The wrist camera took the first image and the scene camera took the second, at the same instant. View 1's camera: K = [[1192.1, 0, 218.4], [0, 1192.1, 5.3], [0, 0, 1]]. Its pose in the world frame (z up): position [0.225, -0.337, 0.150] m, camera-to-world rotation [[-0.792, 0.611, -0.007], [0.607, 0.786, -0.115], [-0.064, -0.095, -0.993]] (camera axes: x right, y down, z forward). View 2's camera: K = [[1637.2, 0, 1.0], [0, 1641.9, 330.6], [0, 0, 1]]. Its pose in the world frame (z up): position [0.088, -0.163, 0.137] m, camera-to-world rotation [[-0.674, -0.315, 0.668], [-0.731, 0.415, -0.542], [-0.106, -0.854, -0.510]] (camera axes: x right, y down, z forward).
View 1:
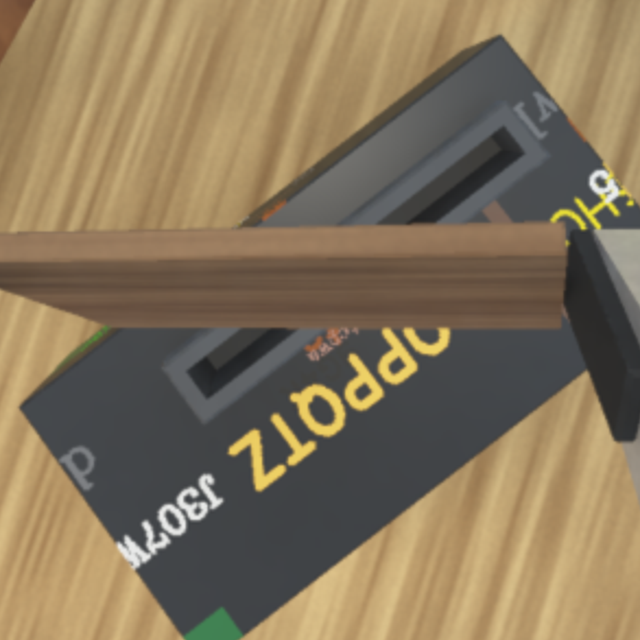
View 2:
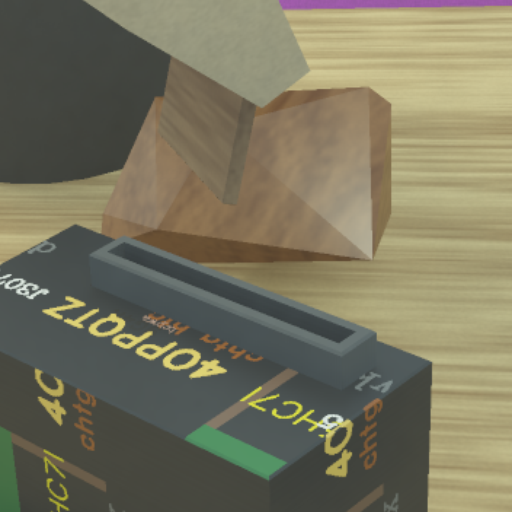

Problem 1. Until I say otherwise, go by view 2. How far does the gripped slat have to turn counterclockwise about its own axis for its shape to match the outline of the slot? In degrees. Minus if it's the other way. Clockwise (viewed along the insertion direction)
37
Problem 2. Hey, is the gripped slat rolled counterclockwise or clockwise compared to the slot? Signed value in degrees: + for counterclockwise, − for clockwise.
-37
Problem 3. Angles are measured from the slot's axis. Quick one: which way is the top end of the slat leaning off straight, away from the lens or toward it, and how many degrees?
Away from the lens, 14°
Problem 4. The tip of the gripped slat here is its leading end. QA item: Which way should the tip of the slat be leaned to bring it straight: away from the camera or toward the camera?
The tip should be leaned 14° away from the camera.
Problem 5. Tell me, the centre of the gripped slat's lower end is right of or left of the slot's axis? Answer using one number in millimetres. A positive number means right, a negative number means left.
-3.6
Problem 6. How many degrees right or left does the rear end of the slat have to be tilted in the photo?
13° left.
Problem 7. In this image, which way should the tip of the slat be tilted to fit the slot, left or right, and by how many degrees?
Right, 13 degrees
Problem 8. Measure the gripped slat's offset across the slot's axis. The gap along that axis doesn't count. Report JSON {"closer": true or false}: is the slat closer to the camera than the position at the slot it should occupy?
{"closer": false}
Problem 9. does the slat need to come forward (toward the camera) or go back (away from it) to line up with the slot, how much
forward, 3.1 mm
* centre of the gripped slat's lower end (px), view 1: [326, 317]
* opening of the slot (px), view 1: [355, 262]
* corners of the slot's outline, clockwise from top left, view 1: [185, 371], [503, 125], [526, 153], [206, 400]
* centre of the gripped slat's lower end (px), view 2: [193, 166]
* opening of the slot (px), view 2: [224, 289]
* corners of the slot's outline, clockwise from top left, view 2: [106, 251], [124, 242], [356, 331], [338, 343]
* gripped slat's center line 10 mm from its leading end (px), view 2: [206, 97]
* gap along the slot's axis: 18.7 mm
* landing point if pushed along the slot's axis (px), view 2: [199, 280]
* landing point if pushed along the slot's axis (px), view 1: [322, 289]
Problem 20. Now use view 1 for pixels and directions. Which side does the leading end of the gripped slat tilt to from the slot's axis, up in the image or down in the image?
down
